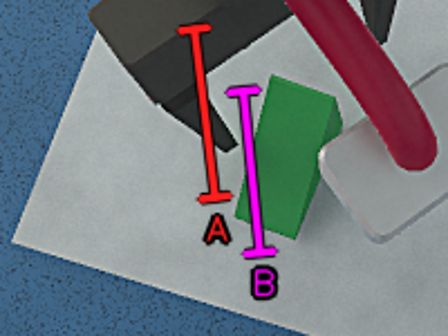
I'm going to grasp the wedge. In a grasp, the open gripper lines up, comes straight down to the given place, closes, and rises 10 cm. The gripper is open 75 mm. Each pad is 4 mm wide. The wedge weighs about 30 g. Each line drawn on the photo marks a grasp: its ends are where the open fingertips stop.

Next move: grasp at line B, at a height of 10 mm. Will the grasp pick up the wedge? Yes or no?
No
